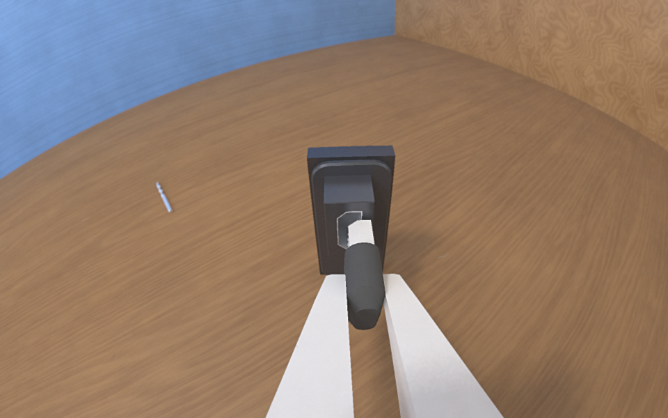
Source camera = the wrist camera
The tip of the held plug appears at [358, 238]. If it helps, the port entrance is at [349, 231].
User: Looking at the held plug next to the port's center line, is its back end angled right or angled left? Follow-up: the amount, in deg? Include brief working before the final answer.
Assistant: Tip at [358, 238]
30 mm back along its center line: [363, 296]
If it were straight, that would be at [362, 295]
The difference has a component of 1.8 px right
At about 2.6 px/mm, that's 1.8 / 2.6 = 0.7 mm
Its back end leans asin(0.7 / 30) = 1° that way, so its tip points left
Final answer: right, 1 deg
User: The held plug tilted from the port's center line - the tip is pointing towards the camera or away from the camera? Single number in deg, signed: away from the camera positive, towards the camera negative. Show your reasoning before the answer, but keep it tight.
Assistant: Tip at [358, 238]
30 mm back along its center line: [363, 296]
If it were straight, that would be at [362, 295]
The difference has a component of 1.1 px away from the camera
At about 1.37 px/mm, that's 1.1 / 1.37 = 0.8 mm
Its back end leans asin(0.8 / 30) = 2° that way, so its tip points towards the camera
Final answer: -2
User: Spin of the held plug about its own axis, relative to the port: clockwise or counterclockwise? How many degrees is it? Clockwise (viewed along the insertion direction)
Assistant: clockwise, 2 deg
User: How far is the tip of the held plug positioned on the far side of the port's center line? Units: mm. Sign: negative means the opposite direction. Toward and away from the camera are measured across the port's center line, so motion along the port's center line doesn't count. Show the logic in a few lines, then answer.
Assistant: Tip at [358, 238], port at [349, 231]
Gap along the axis ≈ 1.4 mm
Pushed straight in, it lands at [358, 235]
Its miss has a component of 4.4 px away from the camera
Scale that way ≈ 1.54 px/mm
Offset = 4.4 / 1.54 = 2.9 mm
Final answer: 2.9
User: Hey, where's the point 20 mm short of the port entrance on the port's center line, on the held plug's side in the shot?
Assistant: [351, 268]
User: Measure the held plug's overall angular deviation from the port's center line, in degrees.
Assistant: 2 deg
